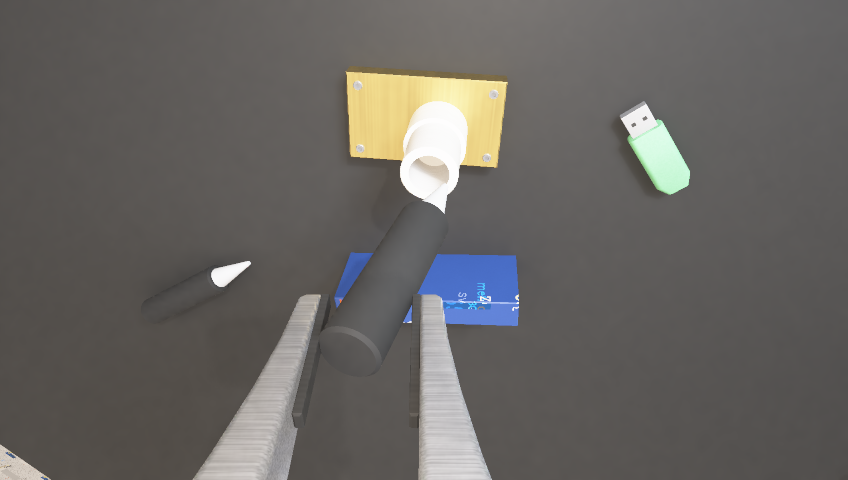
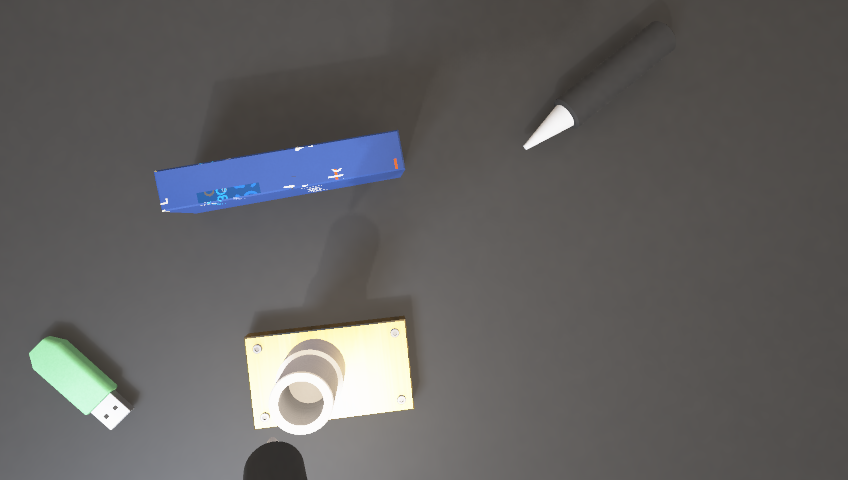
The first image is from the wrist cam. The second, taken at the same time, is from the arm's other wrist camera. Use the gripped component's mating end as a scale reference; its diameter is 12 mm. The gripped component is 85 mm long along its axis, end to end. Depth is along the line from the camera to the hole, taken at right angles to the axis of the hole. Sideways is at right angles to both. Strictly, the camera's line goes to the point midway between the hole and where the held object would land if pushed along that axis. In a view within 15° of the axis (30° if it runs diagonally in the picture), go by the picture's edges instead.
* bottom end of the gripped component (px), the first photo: (445, 186)
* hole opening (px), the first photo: (428, 174)
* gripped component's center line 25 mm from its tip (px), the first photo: (423, 223)
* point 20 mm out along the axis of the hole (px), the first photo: (423, 199)
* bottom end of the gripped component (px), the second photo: (272, 440)
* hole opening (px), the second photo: (301, 403)
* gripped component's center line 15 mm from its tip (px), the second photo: (273, 457)
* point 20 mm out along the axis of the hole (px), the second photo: (292, 424)
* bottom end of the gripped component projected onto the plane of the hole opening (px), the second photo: (281, 420)
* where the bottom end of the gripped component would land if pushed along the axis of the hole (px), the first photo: (448, 164)

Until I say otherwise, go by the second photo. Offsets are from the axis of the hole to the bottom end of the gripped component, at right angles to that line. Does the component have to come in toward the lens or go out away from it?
in

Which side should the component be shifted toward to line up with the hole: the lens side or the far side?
the lens side

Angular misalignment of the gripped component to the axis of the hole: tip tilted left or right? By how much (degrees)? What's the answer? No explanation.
left, 10°

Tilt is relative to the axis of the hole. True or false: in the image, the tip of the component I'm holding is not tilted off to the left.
False

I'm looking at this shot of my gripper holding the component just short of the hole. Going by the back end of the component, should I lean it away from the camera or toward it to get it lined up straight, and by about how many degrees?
Away from the camera, 7°
